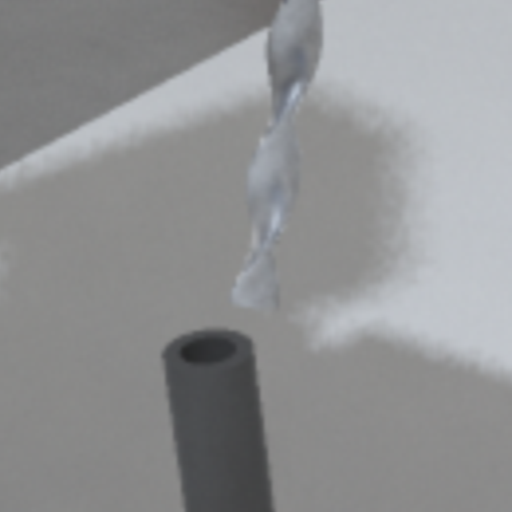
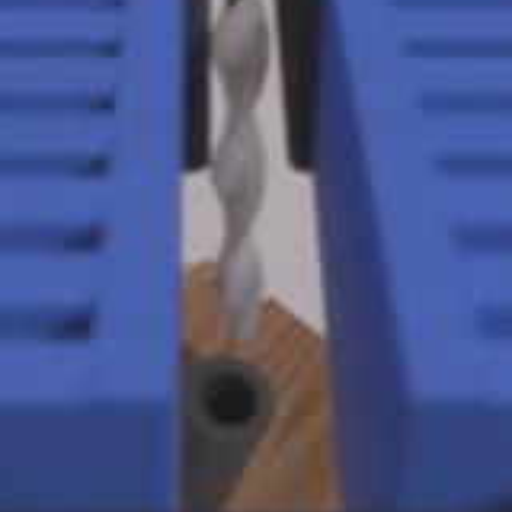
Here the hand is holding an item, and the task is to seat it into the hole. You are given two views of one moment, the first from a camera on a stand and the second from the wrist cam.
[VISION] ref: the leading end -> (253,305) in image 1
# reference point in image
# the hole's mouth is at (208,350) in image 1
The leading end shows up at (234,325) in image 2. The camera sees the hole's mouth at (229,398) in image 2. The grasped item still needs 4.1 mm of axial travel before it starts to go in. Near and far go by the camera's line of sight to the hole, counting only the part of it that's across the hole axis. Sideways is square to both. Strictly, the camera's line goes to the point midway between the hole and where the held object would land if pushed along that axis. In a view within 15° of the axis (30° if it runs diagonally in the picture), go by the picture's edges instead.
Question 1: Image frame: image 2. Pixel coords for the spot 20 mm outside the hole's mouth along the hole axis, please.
(296,265)

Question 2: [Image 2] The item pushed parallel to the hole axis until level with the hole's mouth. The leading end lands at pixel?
(222,350)

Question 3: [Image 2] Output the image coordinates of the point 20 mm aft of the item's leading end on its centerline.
(238,136)

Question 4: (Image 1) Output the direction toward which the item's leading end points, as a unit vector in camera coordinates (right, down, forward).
[-0.19, 0.91, 0.37]

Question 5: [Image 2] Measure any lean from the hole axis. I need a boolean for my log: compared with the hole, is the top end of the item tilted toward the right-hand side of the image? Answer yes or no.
no

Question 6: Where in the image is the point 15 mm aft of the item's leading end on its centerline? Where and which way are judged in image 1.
(279,138)

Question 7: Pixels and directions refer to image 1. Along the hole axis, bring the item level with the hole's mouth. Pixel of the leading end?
(258,346)

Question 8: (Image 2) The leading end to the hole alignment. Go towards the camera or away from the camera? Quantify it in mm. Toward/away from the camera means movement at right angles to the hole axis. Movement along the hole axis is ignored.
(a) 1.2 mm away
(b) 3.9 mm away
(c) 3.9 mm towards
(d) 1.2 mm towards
c

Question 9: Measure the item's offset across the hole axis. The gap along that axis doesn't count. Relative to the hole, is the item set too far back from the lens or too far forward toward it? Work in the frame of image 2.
Too far back from the lens, 3.9 mm.

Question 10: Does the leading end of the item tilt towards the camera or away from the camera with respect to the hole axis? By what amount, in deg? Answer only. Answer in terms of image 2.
6.7° towards

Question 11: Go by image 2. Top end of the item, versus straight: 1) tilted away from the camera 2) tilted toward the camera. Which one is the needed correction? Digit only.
2
